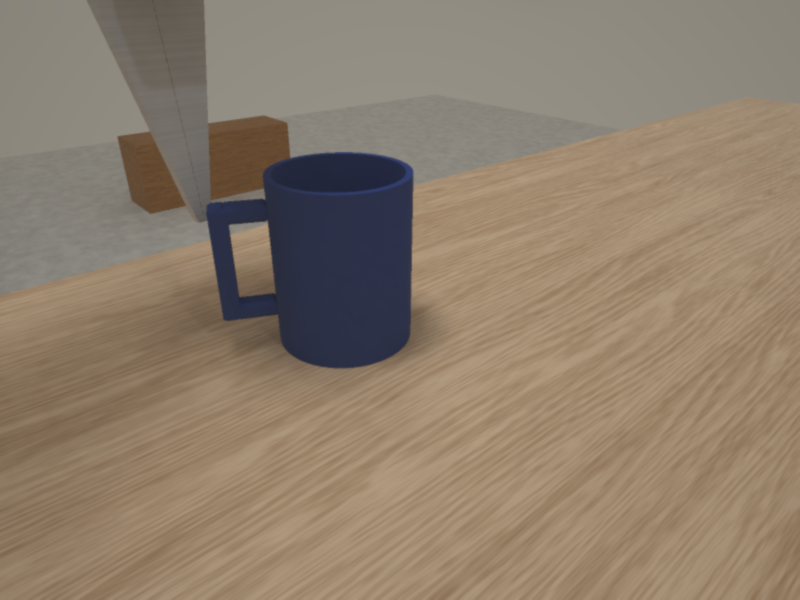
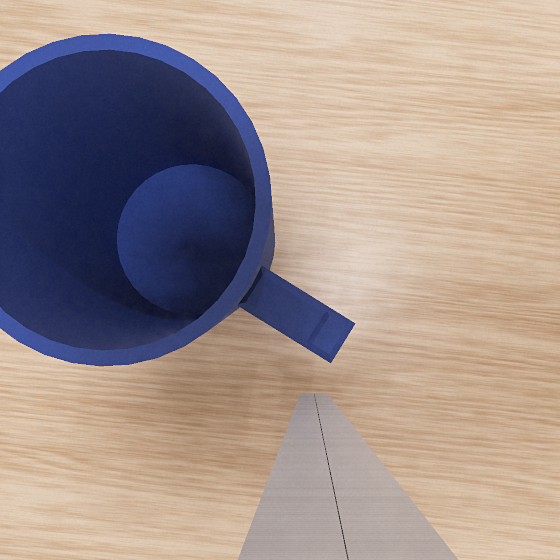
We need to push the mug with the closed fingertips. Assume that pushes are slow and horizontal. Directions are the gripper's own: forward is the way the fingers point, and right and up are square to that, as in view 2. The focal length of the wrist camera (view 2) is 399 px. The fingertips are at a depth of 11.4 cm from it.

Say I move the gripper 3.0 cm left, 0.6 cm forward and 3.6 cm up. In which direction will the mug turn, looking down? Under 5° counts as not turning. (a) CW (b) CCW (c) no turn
c

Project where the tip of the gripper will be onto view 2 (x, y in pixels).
(206, 270)

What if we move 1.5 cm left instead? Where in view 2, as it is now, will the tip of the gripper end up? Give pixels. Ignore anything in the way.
(262, 399)

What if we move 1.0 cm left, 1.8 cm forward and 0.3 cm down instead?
(279, 382)

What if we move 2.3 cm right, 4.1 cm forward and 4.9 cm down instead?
(360, 468)

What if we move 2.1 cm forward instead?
(307, 370)

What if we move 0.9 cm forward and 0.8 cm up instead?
(311, 360)

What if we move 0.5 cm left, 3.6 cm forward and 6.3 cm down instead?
(291, 506)
